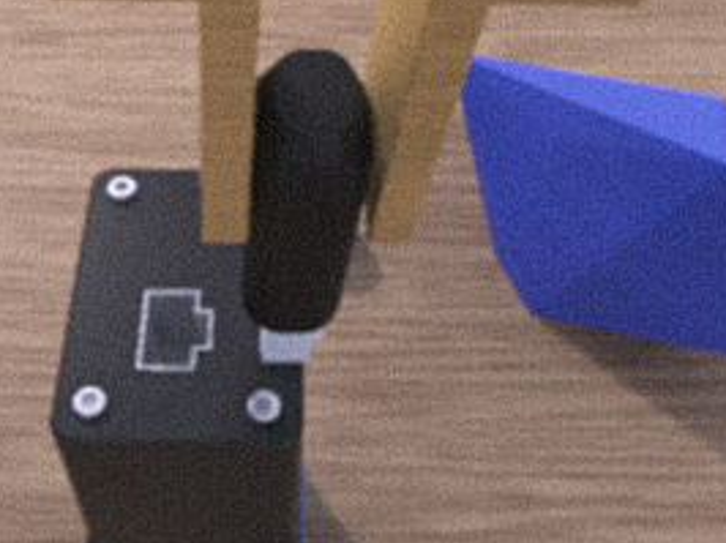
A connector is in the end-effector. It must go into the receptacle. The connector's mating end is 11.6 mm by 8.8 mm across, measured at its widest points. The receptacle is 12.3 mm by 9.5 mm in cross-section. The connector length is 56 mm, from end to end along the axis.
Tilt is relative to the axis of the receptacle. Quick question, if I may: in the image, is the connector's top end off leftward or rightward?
It is off 2° rightward.

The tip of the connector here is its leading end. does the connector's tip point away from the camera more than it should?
yes

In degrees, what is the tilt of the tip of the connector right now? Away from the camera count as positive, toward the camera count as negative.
+7°

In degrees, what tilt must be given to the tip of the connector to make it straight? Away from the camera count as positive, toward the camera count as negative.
-7°

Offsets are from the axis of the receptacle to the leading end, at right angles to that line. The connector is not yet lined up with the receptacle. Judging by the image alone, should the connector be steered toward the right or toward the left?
Toward the left
